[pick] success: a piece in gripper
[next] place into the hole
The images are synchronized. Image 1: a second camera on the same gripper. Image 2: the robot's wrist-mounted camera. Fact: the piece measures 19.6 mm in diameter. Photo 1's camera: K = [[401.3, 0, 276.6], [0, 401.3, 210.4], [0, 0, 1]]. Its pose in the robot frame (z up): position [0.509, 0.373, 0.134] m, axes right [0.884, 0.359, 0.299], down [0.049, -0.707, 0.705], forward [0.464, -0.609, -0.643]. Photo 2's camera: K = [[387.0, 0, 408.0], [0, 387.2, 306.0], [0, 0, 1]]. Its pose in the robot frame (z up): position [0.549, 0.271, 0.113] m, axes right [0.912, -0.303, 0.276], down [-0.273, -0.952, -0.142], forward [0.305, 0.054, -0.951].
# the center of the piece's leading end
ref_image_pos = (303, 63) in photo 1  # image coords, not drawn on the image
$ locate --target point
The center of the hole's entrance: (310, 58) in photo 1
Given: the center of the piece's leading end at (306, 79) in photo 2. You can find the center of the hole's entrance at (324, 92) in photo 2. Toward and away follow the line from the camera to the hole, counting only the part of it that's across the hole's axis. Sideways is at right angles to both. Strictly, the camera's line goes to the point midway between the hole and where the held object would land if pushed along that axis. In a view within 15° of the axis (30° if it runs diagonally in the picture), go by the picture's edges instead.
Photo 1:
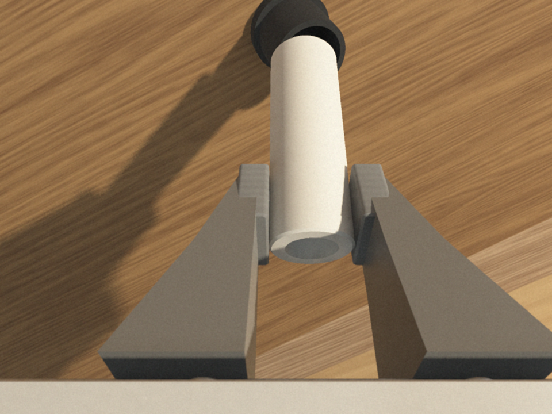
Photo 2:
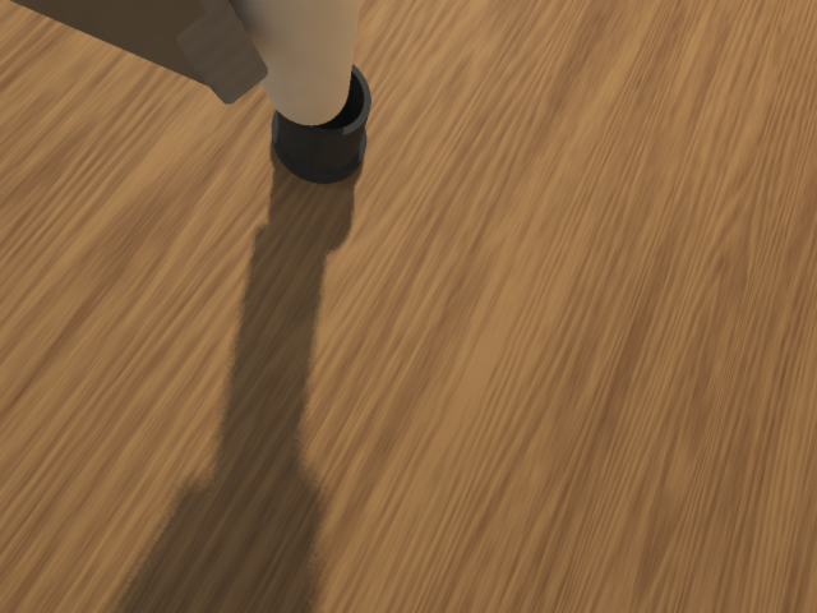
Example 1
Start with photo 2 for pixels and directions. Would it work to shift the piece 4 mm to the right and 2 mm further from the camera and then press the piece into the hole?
No. Swing the piece's back end 3° to the right and 22° further from the camera, pivoting on its tip. Then make that move, and push it straight in.
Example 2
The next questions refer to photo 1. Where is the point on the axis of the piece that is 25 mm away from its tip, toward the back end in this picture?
(306, 128)
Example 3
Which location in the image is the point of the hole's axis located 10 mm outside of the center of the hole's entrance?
(322, 73)
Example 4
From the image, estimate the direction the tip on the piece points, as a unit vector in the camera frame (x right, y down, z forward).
[0.00, -0.88, 0.48]
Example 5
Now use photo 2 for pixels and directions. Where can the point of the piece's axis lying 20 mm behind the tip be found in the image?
(299, 43)
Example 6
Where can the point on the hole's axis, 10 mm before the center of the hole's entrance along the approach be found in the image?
(328, 62)
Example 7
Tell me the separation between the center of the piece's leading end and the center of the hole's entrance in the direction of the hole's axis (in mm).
6 mm
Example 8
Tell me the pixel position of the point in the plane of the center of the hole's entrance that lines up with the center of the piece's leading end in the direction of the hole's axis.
(306, 95)
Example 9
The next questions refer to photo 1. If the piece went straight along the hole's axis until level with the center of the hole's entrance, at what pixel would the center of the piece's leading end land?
(297, 55)
